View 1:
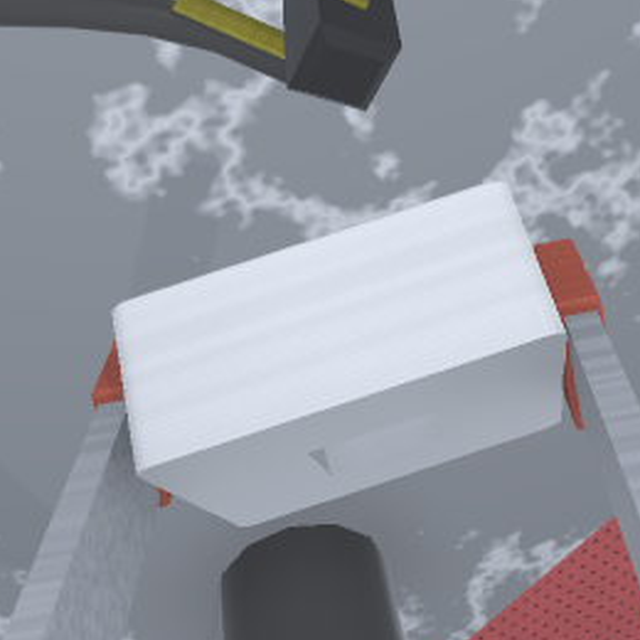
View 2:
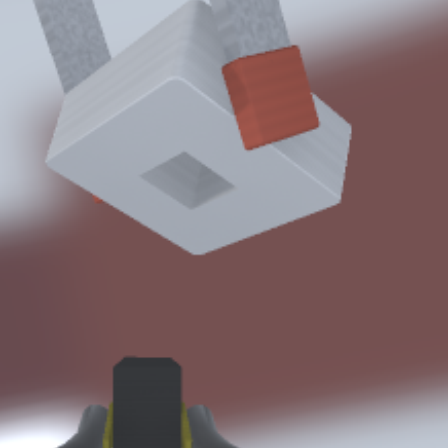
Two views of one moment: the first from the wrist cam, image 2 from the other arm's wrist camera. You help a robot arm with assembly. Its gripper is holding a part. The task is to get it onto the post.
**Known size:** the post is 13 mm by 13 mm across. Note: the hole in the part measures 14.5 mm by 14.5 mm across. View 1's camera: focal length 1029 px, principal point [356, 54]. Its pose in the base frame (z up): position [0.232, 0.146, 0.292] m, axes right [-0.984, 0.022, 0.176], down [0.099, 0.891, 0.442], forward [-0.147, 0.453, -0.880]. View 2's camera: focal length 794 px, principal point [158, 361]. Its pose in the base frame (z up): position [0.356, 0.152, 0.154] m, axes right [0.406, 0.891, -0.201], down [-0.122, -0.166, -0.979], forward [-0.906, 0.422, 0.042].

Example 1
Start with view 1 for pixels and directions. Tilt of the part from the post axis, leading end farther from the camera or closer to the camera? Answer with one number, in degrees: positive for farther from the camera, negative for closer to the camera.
-20
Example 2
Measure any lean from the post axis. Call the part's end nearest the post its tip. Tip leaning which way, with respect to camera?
Toward the camera.
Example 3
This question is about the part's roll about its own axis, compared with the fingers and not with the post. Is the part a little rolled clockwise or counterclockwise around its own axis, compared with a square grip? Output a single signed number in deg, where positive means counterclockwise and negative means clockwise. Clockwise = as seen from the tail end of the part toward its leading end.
0
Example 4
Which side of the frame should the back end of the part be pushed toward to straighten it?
Left
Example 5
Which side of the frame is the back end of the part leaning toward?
Right
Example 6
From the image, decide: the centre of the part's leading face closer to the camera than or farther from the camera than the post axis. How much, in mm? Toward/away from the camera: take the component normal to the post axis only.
farther, 7.3 mm
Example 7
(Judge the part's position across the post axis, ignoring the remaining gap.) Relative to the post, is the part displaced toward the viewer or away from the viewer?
Away from the viewer
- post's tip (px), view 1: [344, 76]
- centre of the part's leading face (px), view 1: [341, 304]
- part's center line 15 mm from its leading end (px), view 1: [375, 426]
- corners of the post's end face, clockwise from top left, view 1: [328, 44], [385, 62], [360, 107], [304, 91]
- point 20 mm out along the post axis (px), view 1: [355, 172]
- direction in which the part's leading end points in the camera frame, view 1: [-0.27, -0.80, 0.53]
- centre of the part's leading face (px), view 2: [188, 182]
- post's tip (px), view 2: [147, 357]
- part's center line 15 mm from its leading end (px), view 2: [202, 121]
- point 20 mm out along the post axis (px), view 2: [147, 257]
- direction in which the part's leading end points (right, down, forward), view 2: [-0.21, 0.92, -0.34]
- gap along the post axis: 35.1 mm
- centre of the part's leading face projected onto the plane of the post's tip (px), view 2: [188, 358]
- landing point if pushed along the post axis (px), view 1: [325, 117]
